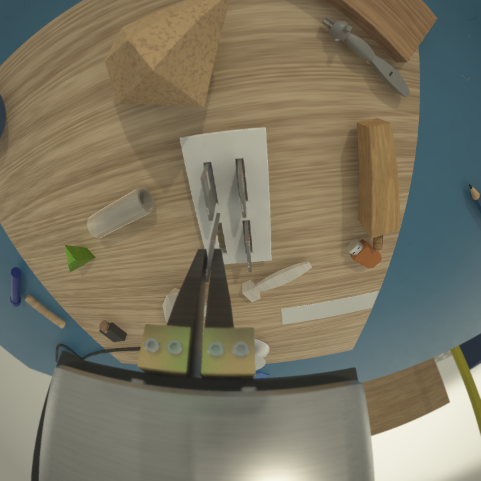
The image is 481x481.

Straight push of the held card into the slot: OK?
No. Tilt the held card's rear end 9° farther from the camera, pivoting on its leading end. Twist it 17° counterclockwise, as seen from its rear end. Move the held card 4.1 mm right and 12.6 mm farther from the camera. Then slide it straight in.
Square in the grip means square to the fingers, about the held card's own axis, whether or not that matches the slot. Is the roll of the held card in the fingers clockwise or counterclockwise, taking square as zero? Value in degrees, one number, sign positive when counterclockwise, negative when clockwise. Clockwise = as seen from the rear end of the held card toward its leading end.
-12
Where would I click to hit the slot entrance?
[221, 240]
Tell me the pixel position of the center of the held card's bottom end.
[215, 231]
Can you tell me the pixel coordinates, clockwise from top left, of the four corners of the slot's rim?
[214, 223], [221, 222], [227, 255], [220, 255]
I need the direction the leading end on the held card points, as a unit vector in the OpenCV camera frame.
[0.00, -0.48, 0.88]
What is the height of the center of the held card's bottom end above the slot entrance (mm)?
9.0 mm
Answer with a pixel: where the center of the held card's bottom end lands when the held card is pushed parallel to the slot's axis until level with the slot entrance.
[216, 223]
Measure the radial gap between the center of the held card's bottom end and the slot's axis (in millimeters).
13.3 mm
